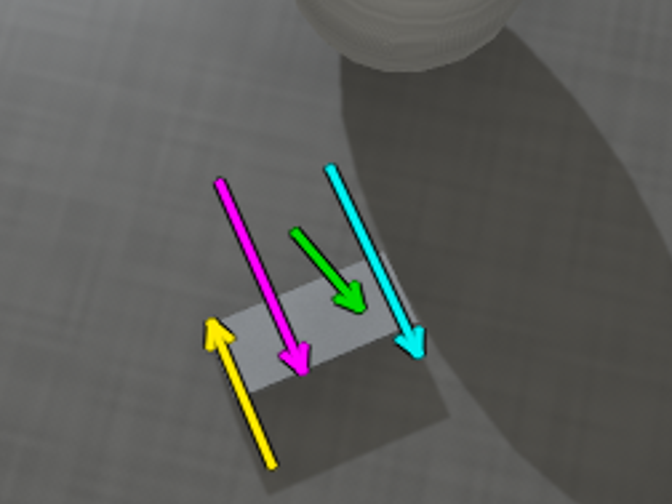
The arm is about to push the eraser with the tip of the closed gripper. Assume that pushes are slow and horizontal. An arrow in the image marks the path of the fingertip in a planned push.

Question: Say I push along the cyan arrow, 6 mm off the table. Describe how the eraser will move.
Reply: It slides, and turns clockwise by about 60° (seen from above).
